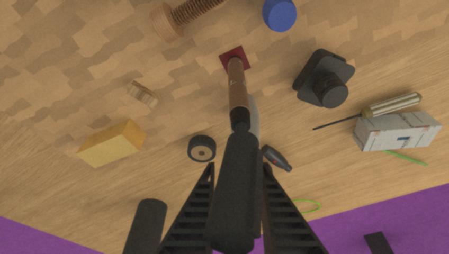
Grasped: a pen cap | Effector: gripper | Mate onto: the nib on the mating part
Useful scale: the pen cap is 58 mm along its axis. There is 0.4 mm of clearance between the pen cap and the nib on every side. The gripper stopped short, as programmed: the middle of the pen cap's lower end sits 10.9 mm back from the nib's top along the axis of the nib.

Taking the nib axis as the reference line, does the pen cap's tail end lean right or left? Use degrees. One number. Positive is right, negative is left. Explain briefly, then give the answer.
Leading end at [243, 143]
50 mm back along its center line: [231, 222]
If it were straight, that would be at [251, 230]
The difference has a component of 19.3 px left
At about 2.52 px/mm, that's 19.3 / 2.52 = 7.7 mm
Its tail end leans asin(7.7 / 50) = 9° that way, so its leading end points right
So: -9
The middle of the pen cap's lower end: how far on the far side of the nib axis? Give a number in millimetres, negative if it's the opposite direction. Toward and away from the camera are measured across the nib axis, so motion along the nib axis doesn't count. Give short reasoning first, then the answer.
Leading end at [243, 143], nib at [241, 135]
Gap along the axis ≈ 10.9 mm
Pushed straight on, it lands at [241, 131]
Its miss has a component of 4.3 px towards the camera
Scale that way ≈ 1.18 px/mm
Offset = 4.3 / 1.18 = 3.6 mm
So: -3.6
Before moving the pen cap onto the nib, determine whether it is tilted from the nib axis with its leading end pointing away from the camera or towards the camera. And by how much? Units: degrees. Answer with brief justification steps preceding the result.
If it were straight, the pen cap would be seen about 45° from end-on
It's seen about 39° from end-on
Its tail end leans 45 - 39 = 6° towards the camera, so its leading end points away from the camera
So: 6° away
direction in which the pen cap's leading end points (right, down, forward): [0.17, -0.56, 0.81]
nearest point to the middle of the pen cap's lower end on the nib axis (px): [243, 147]
